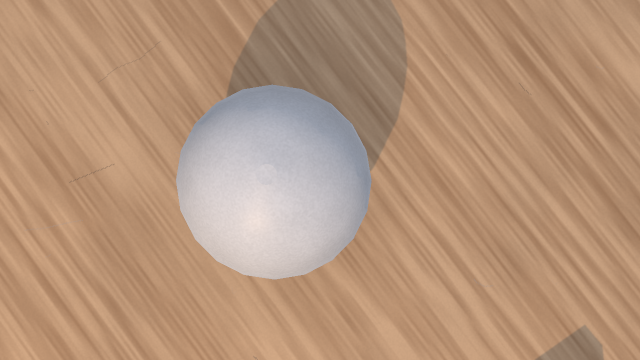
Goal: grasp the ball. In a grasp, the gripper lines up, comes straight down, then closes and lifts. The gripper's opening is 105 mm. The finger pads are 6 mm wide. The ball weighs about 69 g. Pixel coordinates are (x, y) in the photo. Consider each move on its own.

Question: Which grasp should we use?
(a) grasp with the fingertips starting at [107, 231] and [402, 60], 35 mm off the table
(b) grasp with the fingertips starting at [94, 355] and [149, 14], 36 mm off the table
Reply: (a)

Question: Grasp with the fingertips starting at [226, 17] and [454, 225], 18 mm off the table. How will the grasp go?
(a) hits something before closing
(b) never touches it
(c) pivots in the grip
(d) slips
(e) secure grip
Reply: d

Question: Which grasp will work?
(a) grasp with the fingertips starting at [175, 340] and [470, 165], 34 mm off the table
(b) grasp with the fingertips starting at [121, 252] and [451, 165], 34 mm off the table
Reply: (b)

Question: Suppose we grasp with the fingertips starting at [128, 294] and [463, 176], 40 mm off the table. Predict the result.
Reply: It slips out of the fingers as they lift.

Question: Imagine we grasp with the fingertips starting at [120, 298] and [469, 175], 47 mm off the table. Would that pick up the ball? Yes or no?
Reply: No
